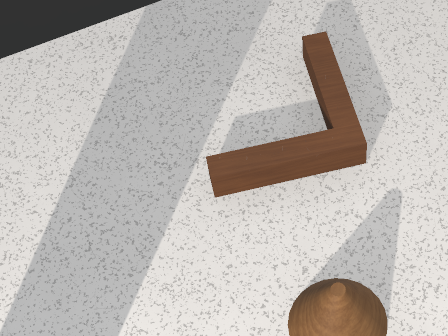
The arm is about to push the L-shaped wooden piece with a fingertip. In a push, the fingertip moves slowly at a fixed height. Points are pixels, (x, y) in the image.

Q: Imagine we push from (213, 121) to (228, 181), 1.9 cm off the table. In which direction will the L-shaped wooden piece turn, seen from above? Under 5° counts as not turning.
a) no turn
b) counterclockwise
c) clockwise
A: b

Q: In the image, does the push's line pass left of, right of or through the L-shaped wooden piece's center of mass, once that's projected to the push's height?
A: Left of it

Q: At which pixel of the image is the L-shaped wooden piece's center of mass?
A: (307, 126)
